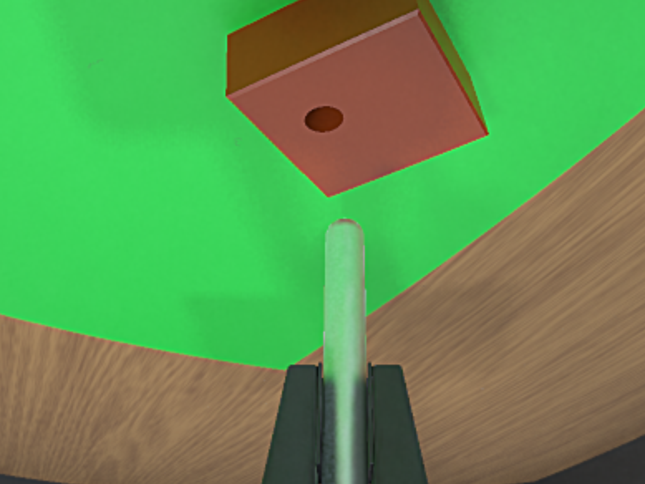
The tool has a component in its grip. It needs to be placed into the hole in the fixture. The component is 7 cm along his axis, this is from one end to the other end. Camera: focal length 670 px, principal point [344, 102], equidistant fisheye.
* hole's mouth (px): [324, 119]
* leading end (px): [344, 221]
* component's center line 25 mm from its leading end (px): [344, 329]
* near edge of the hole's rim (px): [322, 106]
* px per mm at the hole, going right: 4.1
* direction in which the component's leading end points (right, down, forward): [0.00, -0.73, 0.68]
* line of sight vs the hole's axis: 49°
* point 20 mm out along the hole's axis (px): [331, 187]
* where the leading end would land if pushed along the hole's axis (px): [331, 114]
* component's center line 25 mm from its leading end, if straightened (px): [358, 329]

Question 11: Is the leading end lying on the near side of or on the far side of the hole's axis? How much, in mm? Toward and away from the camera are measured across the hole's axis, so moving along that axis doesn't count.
2 mm to the near side

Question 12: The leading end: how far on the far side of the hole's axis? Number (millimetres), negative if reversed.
-2

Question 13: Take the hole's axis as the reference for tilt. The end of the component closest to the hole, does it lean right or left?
It leans right.

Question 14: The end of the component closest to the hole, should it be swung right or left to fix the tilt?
It should be swung left.
